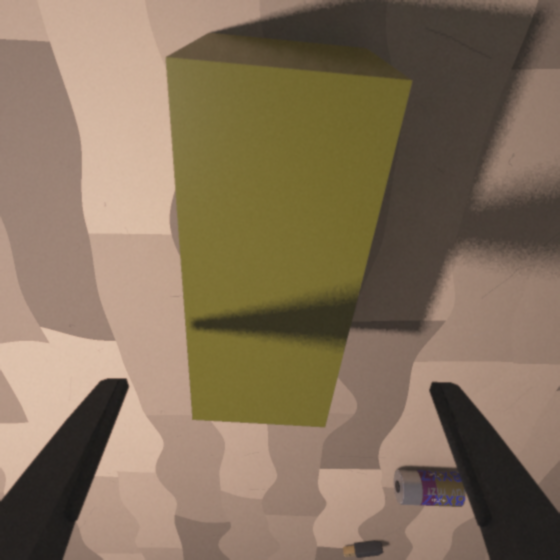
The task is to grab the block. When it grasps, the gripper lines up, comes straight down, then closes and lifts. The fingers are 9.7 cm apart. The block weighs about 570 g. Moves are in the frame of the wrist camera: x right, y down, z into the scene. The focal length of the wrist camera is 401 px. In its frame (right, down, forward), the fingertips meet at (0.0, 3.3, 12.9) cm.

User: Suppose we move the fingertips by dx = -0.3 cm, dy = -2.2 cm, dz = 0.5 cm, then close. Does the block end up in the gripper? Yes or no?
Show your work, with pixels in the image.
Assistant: Open fingertips: (125, 312) and (413, 316)
Their height above the table: 7.9 cm
Way in: clear.
Between the pads: nothing. They close 0.9 cm short of it.
Answer: No
